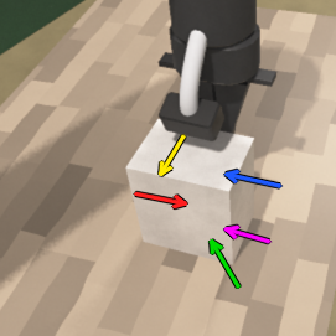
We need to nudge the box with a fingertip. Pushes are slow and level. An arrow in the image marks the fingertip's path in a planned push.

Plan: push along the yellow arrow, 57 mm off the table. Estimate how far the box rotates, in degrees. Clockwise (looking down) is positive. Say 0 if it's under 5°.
-24
